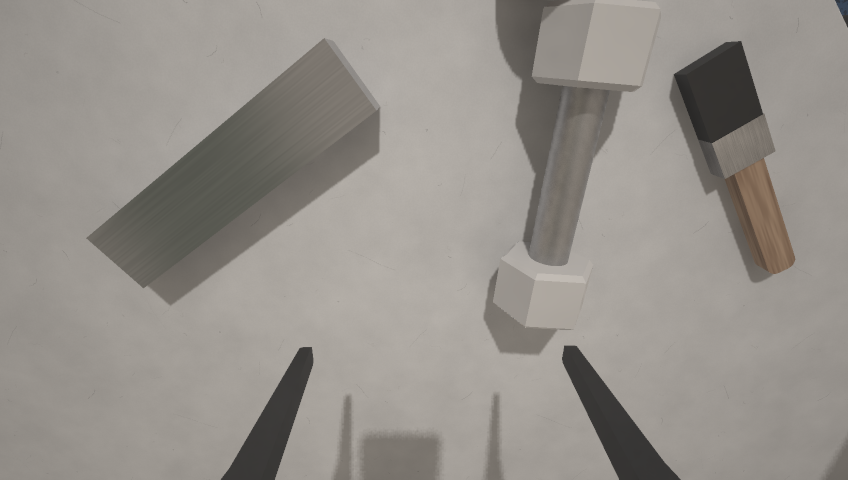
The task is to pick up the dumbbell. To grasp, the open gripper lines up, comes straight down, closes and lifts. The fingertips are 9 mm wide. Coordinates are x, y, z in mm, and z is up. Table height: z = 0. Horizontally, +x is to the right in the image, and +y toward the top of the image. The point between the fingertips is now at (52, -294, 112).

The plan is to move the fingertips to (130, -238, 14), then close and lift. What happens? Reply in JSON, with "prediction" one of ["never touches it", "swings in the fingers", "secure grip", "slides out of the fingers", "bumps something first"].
{"prediction": "secure grip"}
